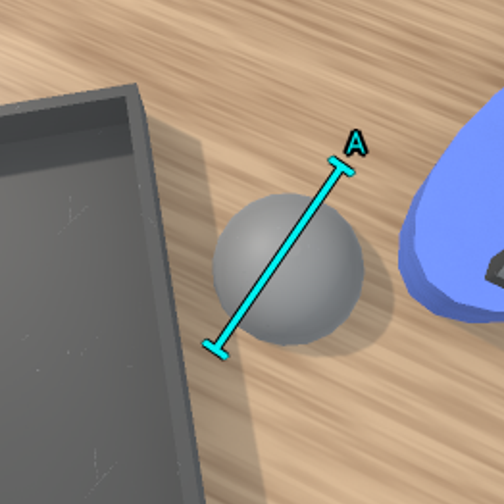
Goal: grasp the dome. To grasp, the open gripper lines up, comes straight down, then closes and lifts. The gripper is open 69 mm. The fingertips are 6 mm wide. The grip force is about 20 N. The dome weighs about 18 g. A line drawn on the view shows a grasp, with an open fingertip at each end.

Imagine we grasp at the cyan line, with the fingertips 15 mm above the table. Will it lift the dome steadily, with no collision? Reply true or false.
false
